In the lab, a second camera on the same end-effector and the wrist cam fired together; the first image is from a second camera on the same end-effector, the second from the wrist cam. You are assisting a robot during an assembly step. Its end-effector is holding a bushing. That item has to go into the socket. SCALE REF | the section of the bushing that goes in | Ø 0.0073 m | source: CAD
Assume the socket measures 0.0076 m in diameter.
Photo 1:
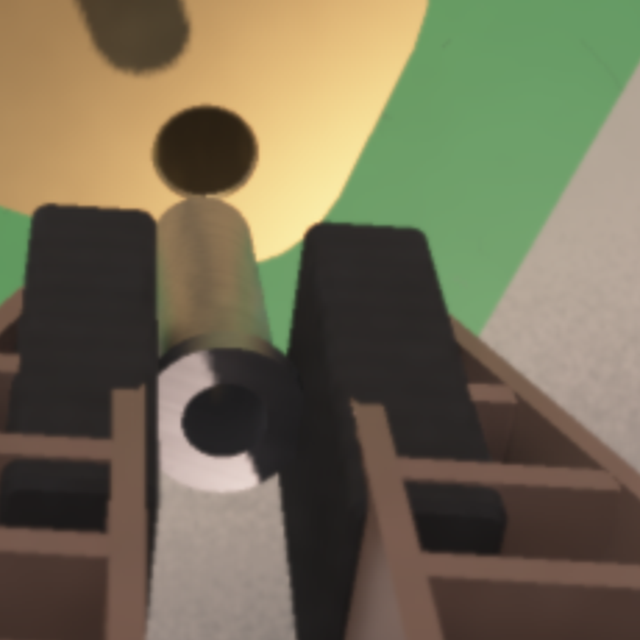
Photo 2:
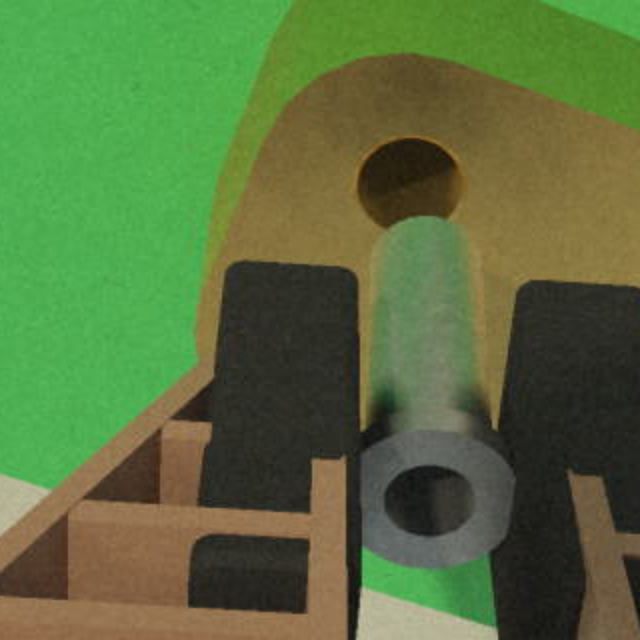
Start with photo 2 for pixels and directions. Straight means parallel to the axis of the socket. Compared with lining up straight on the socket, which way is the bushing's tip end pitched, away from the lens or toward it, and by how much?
Toward the lens, 4°
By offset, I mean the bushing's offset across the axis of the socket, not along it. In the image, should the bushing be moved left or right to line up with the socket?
Left
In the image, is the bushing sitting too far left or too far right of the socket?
Right
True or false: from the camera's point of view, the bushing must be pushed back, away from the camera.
True
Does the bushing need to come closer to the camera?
No.
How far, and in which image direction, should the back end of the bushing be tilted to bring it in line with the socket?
2° to the right
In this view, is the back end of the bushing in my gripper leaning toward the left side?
Yes
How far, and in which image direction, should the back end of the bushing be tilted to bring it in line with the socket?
2° to the right
